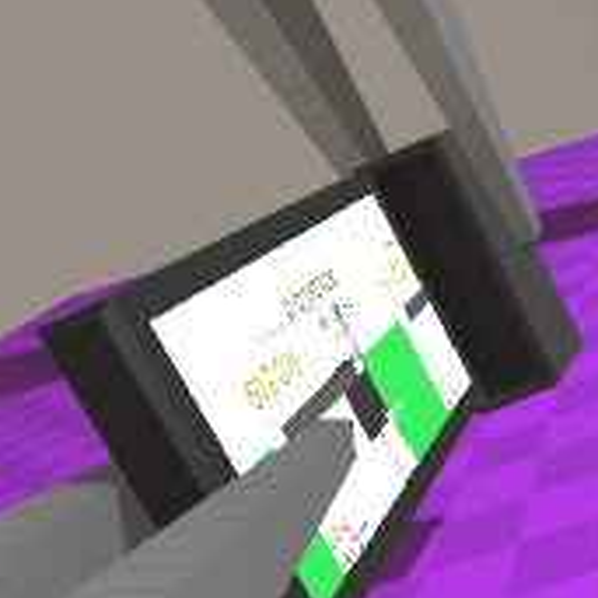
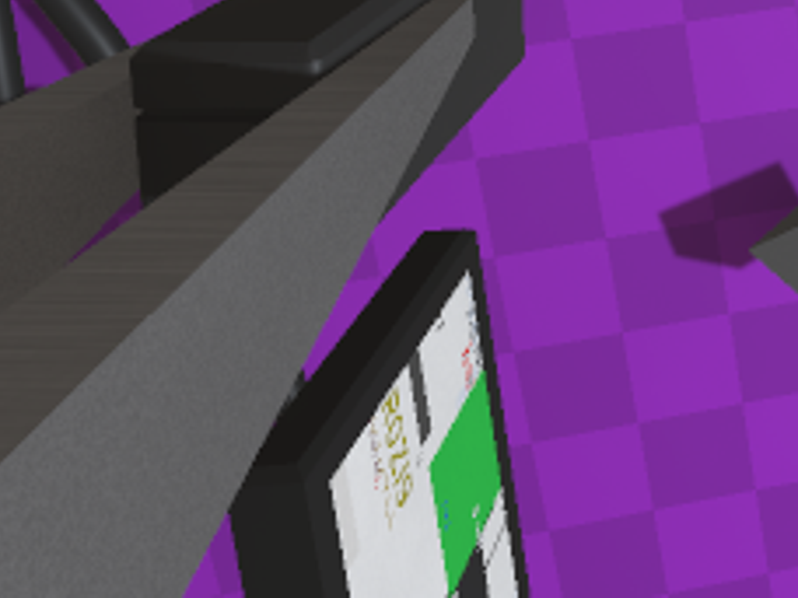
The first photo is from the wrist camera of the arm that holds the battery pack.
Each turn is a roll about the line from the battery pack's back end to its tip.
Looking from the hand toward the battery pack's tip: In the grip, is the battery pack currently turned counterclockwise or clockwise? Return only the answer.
Counterclockwise
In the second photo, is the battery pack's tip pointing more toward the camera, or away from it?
Toward
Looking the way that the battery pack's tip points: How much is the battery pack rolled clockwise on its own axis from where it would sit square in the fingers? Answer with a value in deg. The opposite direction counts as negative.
-22.7
